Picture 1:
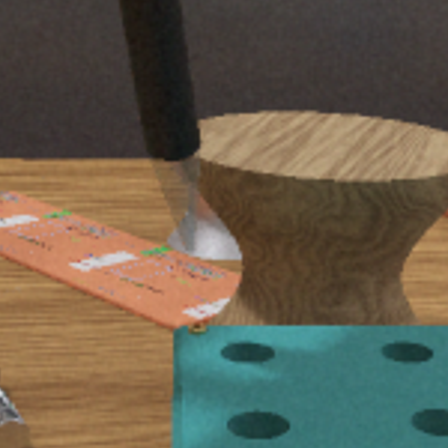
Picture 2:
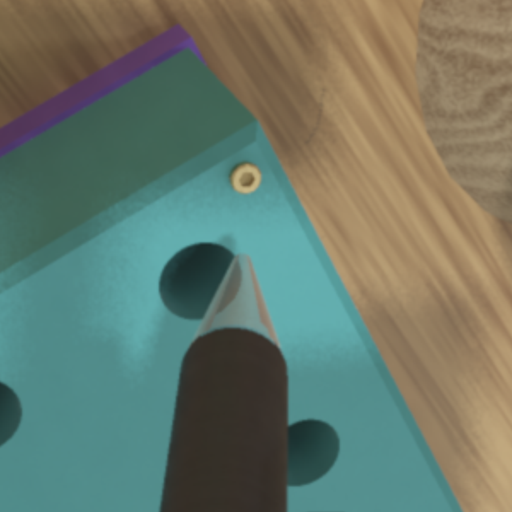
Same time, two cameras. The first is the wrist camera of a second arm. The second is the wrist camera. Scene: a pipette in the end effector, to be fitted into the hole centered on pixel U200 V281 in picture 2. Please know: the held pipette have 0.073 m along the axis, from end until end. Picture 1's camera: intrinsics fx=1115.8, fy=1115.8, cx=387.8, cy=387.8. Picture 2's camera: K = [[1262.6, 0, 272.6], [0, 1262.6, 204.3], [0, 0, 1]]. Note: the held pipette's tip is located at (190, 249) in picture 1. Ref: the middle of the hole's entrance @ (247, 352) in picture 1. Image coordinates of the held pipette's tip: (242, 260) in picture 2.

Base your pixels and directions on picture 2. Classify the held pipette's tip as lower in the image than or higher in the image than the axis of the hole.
Higher

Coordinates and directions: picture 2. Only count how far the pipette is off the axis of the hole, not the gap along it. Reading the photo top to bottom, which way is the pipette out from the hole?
Toward the top

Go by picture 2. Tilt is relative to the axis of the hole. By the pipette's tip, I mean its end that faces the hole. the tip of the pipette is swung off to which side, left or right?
right

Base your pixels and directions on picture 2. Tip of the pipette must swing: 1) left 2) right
1
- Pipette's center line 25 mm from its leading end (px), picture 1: (173, 147)
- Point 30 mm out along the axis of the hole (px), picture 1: (249, 220)
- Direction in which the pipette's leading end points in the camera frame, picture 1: [0.01, 0.73, 0.68]
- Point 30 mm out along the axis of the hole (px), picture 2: (267, 389)
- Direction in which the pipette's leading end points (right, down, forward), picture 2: [0.01, -0.41, 0.91]
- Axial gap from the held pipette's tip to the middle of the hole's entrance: 2.17 cm
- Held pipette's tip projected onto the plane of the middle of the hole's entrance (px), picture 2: (195, 194)
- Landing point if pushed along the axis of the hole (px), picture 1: (190, 343)

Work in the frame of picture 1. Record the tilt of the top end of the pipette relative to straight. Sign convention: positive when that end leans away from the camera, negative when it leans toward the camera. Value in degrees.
-18°

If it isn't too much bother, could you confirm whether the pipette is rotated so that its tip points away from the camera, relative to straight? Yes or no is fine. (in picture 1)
Yes
